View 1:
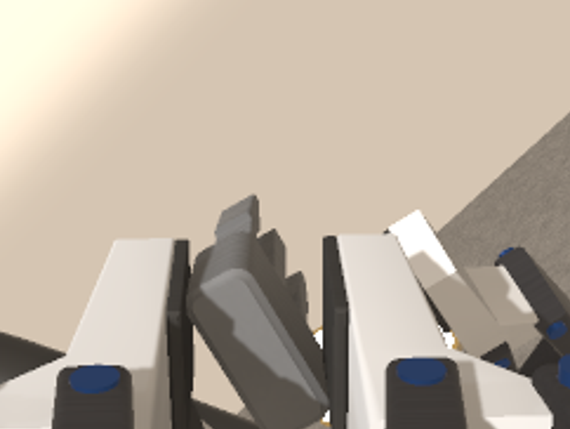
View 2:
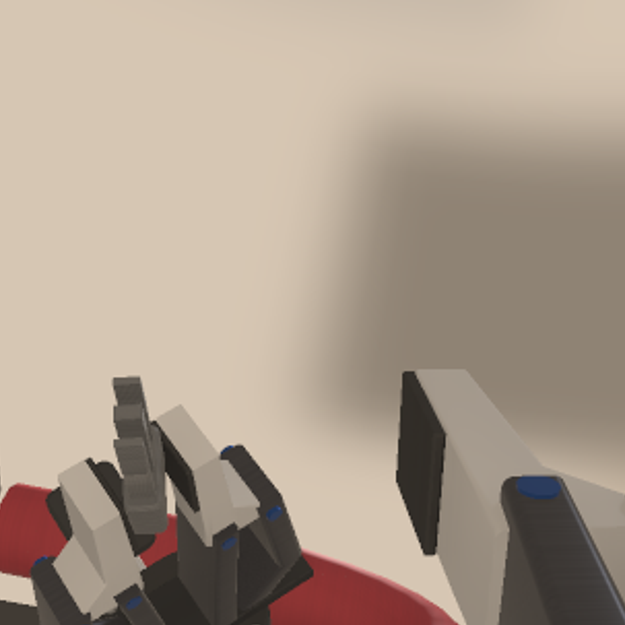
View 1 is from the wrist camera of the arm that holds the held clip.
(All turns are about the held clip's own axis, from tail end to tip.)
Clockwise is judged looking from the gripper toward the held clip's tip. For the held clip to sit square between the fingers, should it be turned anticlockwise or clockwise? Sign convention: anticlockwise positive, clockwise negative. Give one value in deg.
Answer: -29
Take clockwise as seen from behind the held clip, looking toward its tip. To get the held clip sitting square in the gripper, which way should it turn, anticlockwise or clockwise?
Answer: Clockwise
